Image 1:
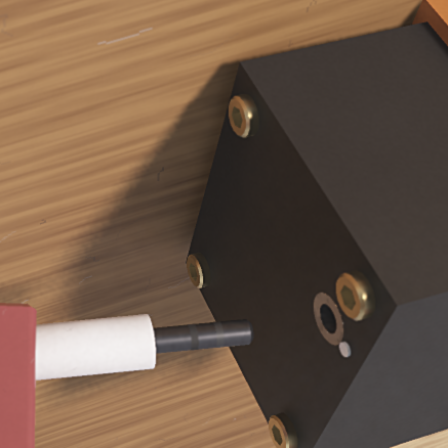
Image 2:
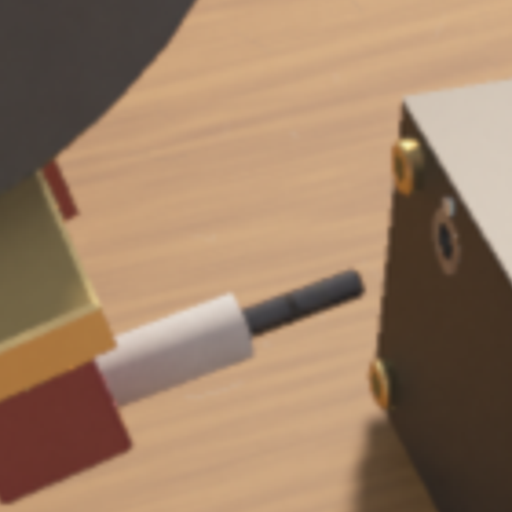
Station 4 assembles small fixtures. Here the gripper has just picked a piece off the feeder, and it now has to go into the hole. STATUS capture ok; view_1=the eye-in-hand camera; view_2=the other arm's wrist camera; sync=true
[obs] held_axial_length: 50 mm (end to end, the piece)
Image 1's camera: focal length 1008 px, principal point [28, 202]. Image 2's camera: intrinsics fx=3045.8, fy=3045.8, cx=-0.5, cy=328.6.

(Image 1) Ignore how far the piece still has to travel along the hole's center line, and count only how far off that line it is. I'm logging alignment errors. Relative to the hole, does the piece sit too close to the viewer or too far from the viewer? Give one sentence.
It sits too far from the viewer.
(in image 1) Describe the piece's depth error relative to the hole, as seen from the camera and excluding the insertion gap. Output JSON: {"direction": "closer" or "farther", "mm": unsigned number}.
{"direction": "farther", "mm": 2.4}
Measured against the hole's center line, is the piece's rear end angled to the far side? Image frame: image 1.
Yes
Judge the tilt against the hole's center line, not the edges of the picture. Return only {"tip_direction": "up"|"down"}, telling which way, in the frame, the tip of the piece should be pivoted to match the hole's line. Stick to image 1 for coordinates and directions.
{"tip_direction": "up"}
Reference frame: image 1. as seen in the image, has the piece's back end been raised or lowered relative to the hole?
it's been raised.
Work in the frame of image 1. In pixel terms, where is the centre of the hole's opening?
[328, 318]
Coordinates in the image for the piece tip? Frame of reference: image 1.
[251, 331]
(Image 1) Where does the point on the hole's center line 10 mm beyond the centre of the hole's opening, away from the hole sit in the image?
[262, 337]
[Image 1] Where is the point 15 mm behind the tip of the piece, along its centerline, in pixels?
[142, 341]
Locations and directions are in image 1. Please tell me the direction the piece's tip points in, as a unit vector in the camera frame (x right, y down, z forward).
[0.99, -0.09, 0.06]
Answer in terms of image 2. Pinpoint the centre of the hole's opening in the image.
[446, 241]
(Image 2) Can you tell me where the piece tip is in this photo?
[360, 281]
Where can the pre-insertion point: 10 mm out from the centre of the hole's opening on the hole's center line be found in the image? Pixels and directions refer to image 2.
[359, 256]
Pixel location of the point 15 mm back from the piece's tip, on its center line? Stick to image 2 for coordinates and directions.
[232, 329]
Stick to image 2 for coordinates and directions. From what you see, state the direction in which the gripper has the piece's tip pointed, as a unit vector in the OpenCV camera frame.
[0.93, -0.35, 0.08]
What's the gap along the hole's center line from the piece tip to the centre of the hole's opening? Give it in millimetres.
10.3 mm
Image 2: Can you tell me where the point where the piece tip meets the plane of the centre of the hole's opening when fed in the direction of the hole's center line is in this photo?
[449, 266]
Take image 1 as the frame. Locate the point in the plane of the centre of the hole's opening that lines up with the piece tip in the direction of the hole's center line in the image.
[317, 312]
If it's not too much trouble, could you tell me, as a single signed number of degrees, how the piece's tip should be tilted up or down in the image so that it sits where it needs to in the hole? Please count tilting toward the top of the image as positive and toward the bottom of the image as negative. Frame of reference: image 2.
-11°
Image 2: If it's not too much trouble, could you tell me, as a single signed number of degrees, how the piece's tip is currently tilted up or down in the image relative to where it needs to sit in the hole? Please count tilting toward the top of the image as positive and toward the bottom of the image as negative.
+11°
